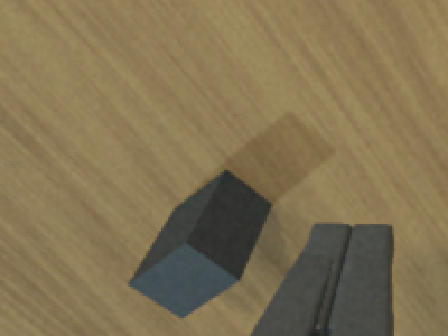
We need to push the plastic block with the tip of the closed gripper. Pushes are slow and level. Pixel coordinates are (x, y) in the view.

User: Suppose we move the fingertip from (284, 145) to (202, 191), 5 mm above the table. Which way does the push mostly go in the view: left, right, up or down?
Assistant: left

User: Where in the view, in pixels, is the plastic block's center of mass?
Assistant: (204, 241)

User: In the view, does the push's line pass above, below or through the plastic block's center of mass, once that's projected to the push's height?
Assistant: Above it

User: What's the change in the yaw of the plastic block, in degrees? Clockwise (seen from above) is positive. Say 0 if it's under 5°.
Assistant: -50
